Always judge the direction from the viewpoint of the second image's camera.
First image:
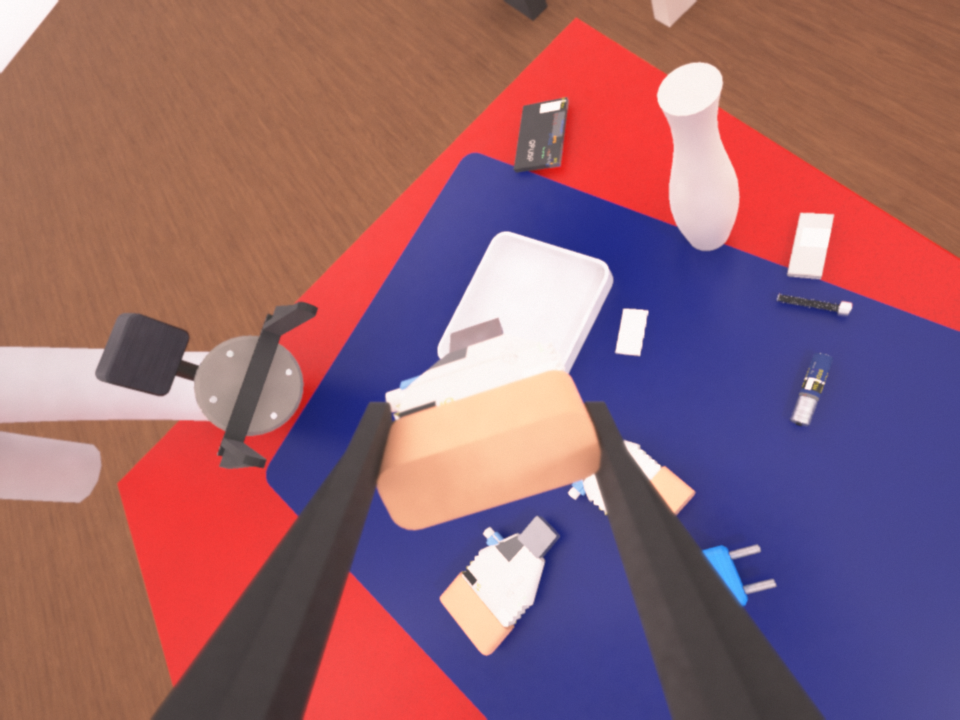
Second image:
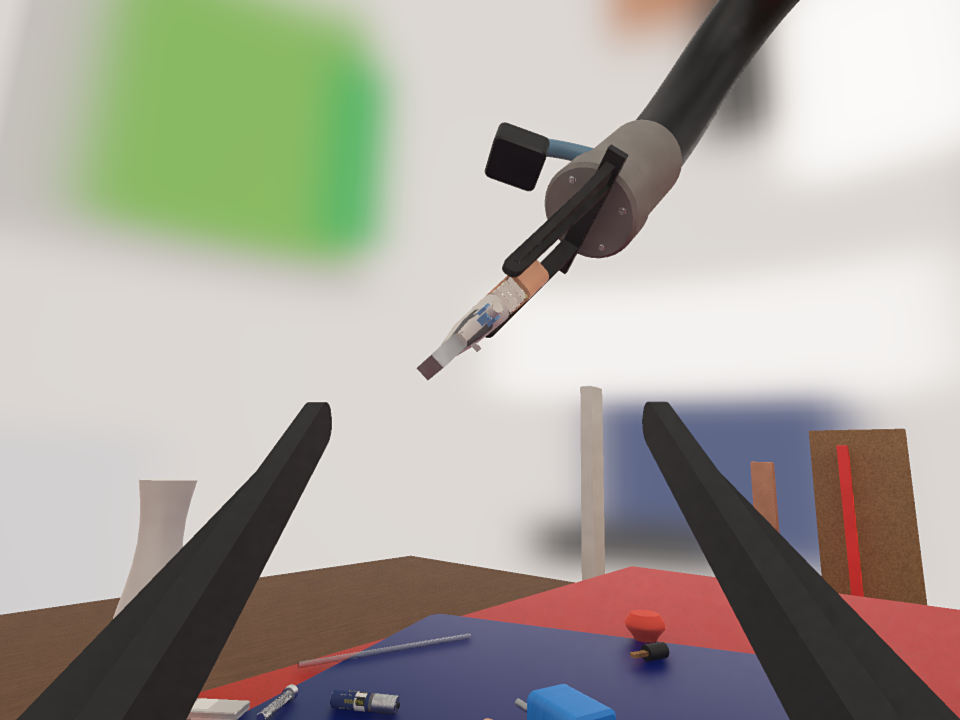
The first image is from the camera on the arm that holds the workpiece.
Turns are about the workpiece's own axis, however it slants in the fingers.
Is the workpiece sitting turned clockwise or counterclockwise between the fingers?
Clockwise
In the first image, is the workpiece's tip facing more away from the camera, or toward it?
Away
